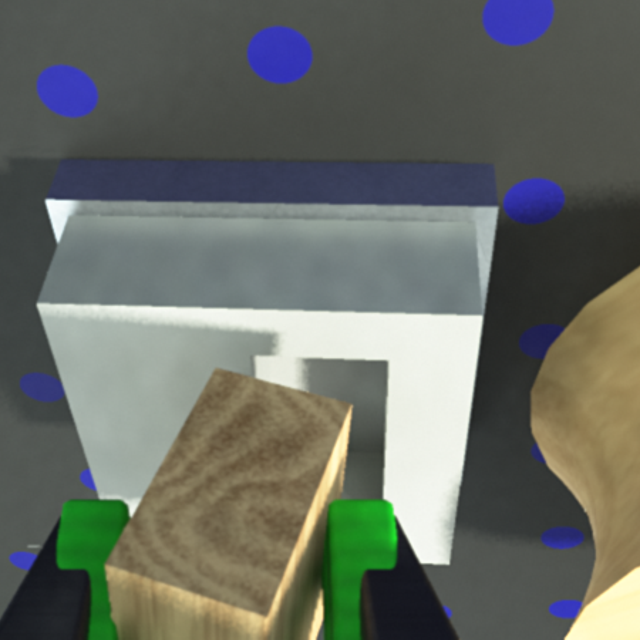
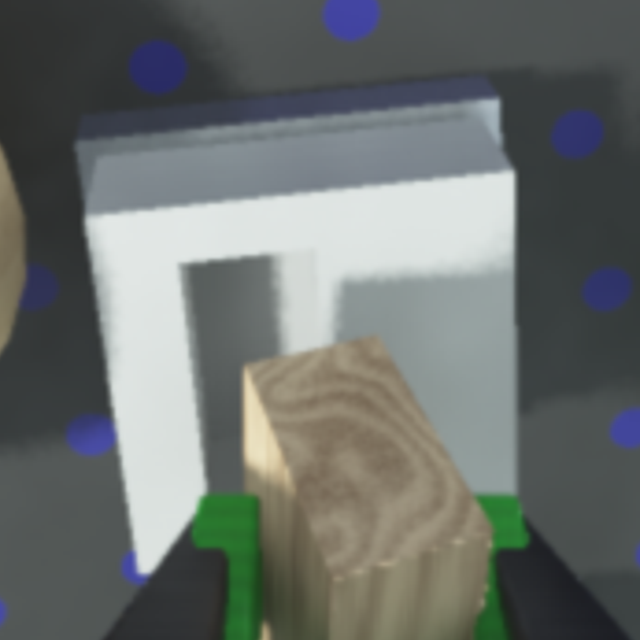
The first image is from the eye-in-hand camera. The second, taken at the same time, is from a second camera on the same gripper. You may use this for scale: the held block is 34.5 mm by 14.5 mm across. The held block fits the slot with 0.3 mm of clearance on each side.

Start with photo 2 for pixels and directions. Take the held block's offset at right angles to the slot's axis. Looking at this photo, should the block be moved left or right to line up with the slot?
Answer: It should be moved left.
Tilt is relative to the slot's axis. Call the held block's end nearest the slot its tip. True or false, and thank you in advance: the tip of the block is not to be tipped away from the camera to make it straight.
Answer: False
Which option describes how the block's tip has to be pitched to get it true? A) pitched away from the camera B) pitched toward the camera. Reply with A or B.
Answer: A
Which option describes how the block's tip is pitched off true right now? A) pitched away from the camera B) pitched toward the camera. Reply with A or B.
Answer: B
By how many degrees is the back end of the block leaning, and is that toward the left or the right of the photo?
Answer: 13°, toward the right.
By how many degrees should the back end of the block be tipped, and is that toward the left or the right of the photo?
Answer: 13°, toward the left.
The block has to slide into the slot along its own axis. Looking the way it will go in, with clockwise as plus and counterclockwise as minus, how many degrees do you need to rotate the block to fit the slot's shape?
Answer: -4°
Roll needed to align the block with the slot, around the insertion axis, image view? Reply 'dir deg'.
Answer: ccw 4
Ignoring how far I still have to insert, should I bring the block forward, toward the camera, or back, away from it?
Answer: I should bring it forward.
